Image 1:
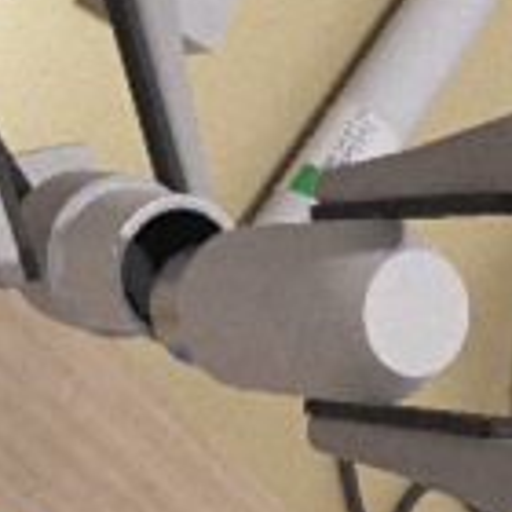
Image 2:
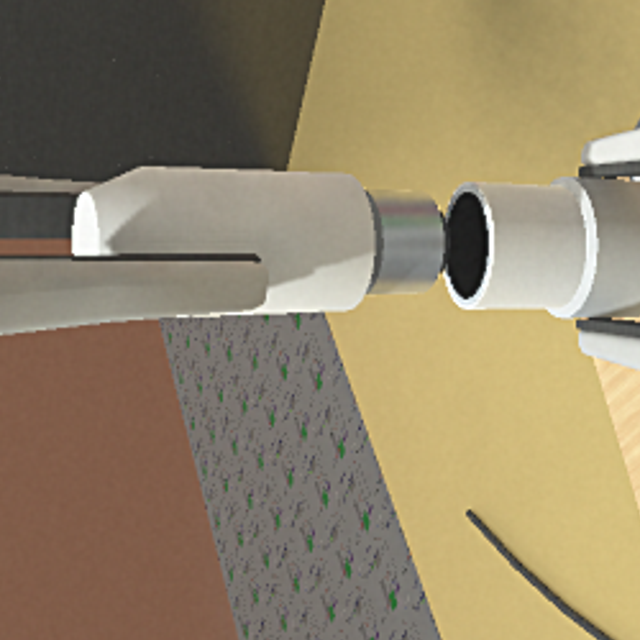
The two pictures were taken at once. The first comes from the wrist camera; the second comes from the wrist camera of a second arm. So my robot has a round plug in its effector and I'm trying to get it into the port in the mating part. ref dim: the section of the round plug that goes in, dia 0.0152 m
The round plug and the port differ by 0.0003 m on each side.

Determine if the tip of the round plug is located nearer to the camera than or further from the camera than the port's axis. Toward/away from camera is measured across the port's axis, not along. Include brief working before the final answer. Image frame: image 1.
Image 1: tip at [198, 306], port at [179, 270]
Image 2: tip at [432, 241], port at [466, 245]
Let g be the gap along the axis, d the offset away from image 1's camera, and s the offset downward in image 1
s ≈ 3.7 mm
In image 1 it looks 3.3 mm out along the axis: 0.46 g + 0.89 d - 0.02 s = 3.3
In image 2 it looks 5.0 mm out along the axis: 0.91 g + 0.22 d + 0.34 s = 5.0
Solving: g = 3.7 mm, d = 1.9 mm
=> further

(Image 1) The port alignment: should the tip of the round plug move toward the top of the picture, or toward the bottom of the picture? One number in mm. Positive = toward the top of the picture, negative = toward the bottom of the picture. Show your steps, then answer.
Tip at [198, 306], port at [179, 270]
Gap along the axis ≈ 3.7 mm
Pushed straight in, it lands at [185, 302]
Its miss has a component of 29.7 px toward the bottom of the picture
Scale that way ≈ 8.0 px/mm
Offset = 29.7 / 8.0 = 3.7 mm
=> 3.7

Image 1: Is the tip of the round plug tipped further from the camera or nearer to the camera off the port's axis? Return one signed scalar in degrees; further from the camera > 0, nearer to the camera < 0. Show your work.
If it were straight, the round plug would be seen about 29° from end-on
It's seen about 27° from end-on
Its back end leans 29 - 27 = 2° nearer to the camera, so its tip points further from the camera
=> 2
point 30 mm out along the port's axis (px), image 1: [303, 300]
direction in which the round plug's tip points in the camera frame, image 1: [-0.55, -0.04, 0.83]
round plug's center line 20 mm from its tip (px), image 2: [303, 242]
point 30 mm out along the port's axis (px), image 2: [260, 241]
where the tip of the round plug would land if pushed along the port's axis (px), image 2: [455, 242]
